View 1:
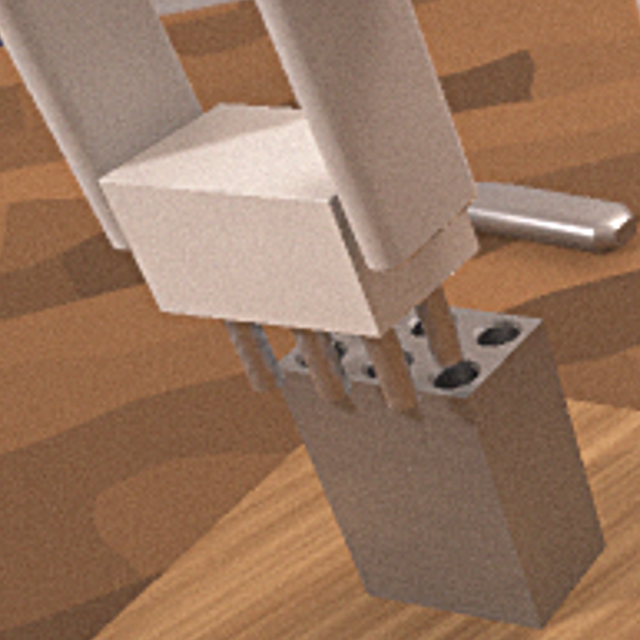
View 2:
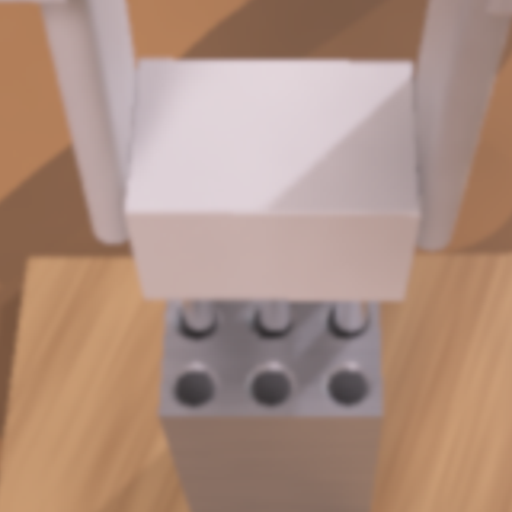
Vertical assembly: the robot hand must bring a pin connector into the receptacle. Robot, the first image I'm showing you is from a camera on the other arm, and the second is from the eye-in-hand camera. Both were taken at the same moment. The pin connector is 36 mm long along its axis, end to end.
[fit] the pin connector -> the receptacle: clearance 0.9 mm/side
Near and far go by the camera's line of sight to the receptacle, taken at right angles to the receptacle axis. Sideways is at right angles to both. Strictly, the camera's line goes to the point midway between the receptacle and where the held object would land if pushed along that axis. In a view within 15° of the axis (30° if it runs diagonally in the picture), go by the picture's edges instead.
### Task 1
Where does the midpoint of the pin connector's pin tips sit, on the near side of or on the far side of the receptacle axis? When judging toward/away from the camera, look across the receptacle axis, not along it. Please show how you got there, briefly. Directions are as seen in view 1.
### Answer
View 1: lower end at (359, 370), receptacle at (409, 343)
View 2: lower end at (275, 285), receptacle at (271, 351)
Let g be the gap along the axis, d the offset away from view 1's camera, and s the offset to the right in view 1
s ≈ -8.2 mm
In view 1 it looks -2.0 mm out along the axis: 0.87 g + 0.49 d + 0.01 s = -2.0
In view 2 it looks 10.6 mm out along the axis: 0.5 g - 0.68 d - 0.54 s = 10.6
Solving: g = 2.1 mm, d = -7.6 mm
Final answer: near side
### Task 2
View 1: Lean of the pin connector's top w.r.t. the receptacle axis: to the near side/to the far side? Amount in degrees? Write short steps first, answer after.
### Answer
If it were straight, the pin connector would be seen about 60° from end-on
It's seen about 62° from end-on
Its top leans 62 - 60 = 2° to the far side, so its lower end points to the near side
Final answer: 2° to the far side
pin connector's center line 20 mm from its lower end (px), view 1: (312, 252)
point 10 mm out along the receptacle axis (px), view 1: (390, 287)
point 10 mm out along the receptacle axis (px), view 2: (268, 318)
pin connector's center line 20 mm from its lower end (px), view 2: (274, 208)
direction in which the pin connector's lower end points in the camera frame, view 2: [0.00, 0.40, 0.92]
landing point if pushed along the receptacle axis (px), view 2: (276, 292)
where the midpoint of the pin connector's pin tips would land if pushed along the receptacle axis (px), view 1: (364, 381)
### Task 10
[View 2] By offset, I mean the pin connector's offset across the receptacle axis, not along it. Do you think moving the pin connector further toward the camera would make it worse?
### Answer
No
